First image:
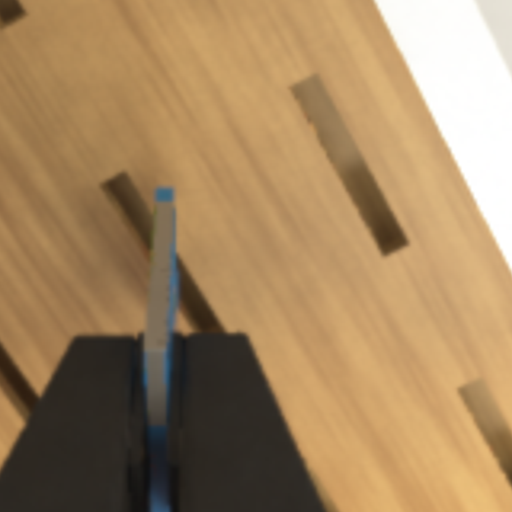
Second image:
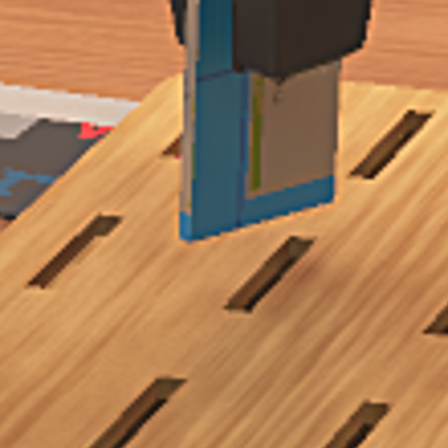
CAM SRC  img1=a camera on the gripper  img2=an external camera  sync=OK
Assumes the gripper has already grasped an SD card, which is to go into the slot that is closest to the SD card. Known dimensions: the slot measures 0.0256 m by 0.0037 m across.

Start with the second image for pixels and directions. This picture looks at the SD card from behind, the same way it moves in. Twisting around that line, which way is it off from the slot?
Clockwise.

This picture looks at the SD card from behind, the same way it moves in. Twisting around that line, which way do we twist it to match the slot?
Counterclockwise.

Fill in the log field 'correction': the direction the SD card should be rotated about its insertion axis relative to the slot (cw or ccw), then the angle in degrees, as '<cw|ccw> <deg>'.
ccw 28.0

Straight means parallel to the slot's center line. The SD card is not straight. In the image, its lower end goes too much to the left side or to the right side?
left

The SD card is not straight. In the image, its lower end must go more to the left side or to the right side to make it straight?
right

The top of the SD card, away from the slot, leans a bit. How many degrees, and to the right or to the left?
2.3° to the right

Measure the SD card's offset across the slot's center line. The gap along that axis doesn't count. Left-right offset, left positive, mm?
1.6 mm
